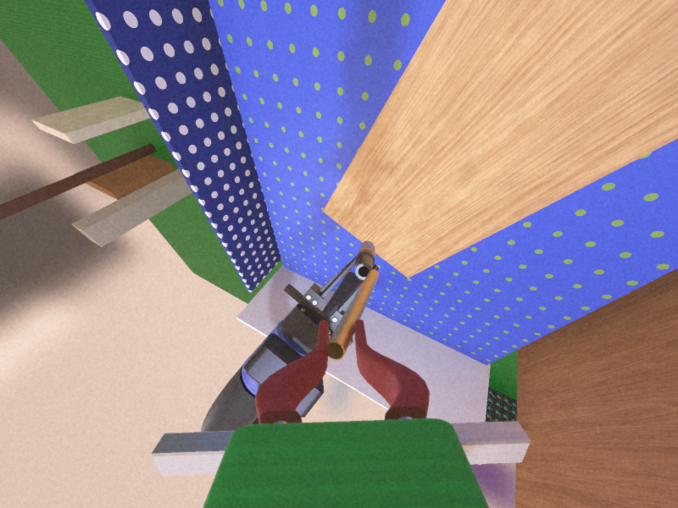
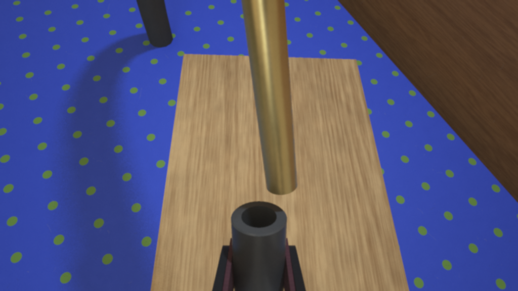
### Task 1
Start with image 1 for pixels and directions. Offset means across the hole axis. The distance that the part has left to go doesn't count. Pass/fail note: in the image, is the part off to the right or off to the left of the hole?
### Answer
Off to the right

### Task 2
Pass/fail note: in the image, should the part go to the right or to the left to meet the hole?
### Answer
To the left

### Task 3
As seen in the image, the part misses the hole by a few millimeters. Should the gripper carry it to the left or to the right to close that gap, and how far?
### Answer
To the left, 9.0 mm

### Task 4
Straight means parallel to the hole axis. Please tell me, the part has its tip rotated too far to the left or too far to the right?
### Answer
Too far to the right.
